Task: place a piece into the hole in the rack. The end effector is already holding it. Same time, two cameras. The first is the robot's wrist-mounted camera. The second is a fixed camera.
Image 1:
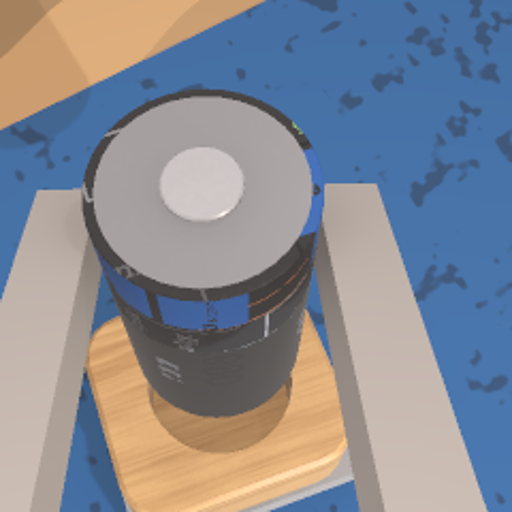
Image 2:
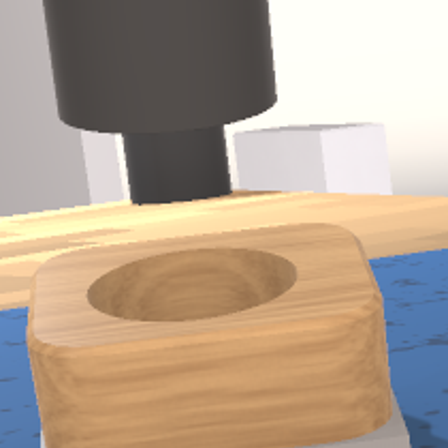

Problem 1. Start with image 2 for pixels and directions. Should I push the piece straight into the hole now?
Yes. It's lined up and straight, so push it straight in.
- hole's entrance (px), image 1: (219, 379)
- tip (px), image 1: (216, 335)
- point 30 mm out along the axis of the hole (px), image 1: (216, 332)
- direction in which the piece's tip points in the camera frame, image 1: [0.05, 0.47, 0.88]
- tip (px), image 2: (168, 108)
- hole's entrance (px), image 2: (193, 283)
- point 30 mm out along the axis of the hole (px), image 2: (167, 95)
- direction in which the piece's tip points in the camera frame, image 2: [0.04, 0.90, 0.42]
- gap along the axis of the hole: 28 mm
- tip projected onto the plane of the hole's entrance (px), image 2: (192, 283)
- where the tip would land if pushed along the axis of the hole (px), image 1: (219, 379)
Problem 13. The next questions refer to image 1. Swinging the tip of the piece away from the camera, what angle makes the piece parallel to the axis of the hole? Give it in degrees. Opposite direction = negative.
-2
